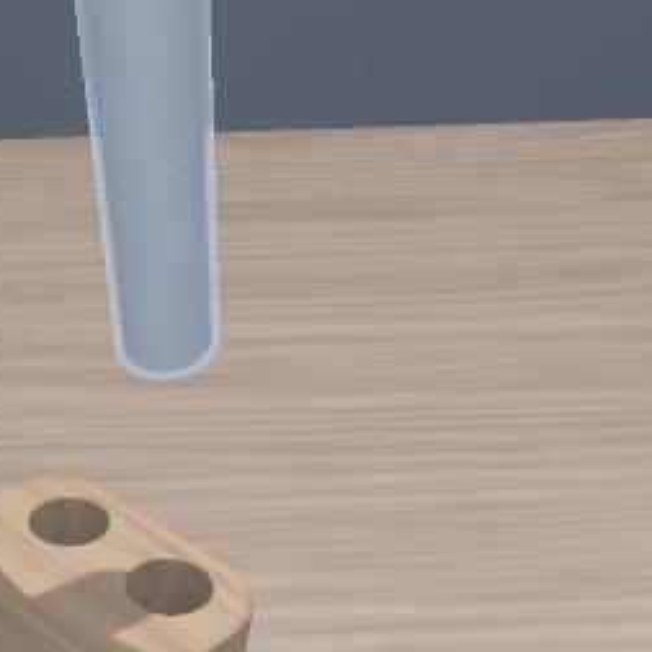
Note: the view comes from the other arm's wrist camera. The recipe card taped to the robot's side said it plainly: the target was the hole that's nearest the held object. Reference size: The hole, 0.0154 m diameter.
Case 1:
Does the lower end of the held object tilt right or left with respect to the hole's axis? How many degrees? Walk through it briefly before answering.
Lower end at (168, 353)
30 mm back along its center line: (152, 139)
If it were straight, that would be at (185, 126)
The difference has a component of 31.2 px left
At about 8.21 px/mm, that's 31.2 / 8.21 = 3.8 mm
Its upper end leans asin(3.8 / 30) = 7° that way, so its lower end points right
So: 7° right
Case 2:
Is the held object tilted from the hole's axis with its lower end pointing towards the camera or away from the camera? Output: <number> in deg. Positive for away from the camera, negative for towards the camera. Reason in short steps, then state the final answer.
If it were straight, the held object would be seen about 63° from end-on
It's seen about 56° from end-on
Its upper end leans 63 - 56 = 7° towards the camera, so its lower end points away from the camera
So: 7
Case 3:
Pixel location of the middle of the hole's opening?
(168, 586)
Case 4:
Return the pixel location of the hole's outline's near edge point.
(166, 615)
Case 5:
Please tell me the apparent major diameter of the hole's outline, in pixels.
89
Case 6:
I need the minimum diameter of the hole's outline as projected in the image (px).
56
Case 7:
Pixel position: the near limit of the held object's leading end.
(166, 381)
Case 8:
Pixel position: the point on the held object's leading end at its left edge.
(122, 356)
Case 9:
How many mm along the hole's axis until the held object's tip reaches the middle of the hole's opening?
43.1 mm
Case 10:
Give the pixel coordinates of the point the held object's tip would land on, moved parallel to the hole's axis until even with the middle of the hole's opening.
(150, 585)
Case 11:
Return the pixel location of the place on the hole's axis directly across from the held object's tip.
(190, 354)
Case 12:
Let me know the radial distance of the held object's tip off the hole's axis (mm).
3.2
